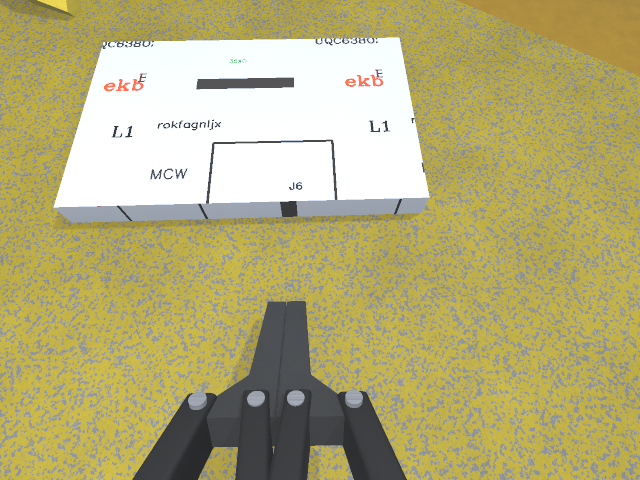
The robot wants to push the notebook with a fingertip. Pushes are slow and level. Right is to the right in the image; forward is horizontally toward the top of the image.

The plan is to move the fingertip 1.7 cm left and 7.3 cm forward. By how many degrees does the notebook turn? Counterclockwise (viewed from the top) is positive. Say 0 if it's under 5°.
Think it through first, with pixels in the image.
The push goes from (287, 314) to (256, 154).
In the image, it goes mostly up.
The center of mass is at (251, 121).
The push's line passes through the center of mass.
Pushing up, through the center of mass, slides it with almost no turn.
Answer: 0
